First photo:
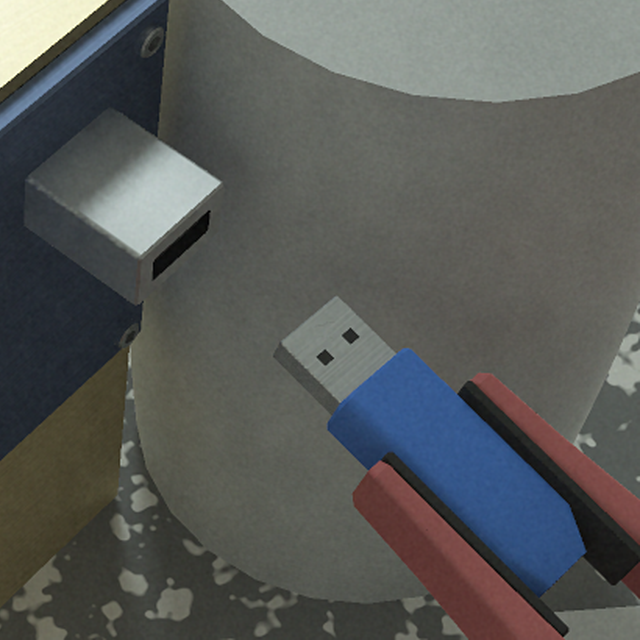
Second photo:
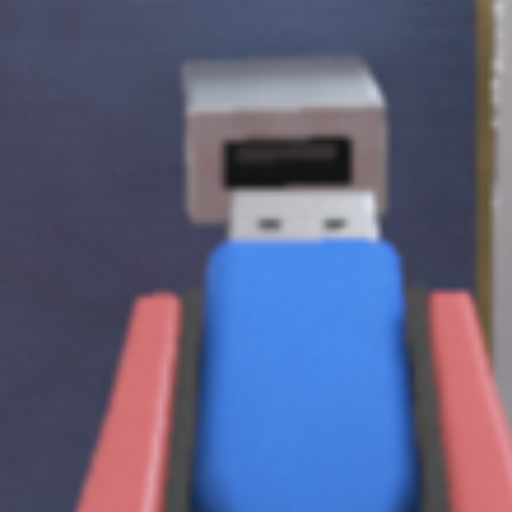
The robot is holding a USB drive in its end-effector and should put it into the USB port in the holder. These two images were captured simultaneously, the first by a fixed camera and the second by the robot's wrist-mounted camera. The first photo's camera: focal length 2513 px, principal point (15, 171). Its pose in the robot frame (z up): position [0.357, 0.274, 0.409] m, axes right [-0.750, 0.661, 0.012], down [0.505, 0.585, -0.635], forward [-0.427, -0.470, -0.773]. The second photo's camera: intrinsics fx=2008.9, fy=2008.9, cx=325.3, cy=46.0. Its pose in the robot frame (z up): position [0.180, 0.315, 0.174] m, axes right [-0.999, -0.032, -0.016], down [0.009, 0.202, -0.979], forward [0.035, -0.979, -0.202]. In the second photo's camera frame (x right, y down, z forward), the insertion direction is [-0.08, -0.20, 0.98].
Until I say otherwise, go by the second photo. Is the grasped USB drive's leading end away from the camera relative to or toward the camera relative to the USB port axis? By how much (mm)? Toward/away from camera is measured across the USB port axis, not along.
Toward, 1.3 mm
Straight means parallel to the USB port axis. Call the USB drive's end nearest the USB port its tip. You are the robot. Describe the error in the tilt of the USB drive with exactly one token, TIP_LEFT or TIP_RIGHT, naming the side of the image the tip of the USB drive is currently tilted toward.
TIP_RIGHT
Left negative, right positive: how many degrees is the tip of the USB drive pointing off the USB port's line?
6.2°
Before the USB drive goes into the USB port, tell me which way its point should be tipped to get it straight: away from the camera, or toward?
Away
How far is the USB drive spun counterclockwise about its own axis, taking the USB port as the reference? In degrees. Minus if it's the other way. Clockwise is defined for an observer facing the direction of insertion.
0.0
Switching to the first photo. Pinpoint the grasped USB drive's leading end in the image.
(304, 325)
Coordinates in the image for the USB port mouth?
(181, 245)
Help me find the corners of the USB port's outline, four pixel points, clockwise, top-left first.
(153, 260), (210, 208), (208, 230), (151, 282)
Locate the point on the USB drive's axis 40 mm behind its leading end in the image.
(513, 533)
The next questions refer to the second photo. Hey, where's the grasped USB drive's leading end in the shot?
(302, 214)
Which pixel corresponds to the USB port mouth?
(287, 163)
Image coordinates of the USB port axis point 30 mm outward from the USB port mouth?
(309, 256)
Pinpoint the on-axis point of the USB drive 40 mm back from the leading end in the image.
(306, 501)
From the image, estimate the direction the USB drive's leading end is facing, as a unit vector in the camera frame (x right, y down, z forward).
[-0.02, -0.41, 0.91]
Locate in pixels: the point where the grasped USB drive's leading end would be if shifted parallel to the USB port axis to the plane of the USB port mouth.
(287, 149)
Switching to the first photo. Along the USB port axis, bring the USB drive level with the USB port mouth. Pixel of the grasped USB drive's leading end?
(181, 239)
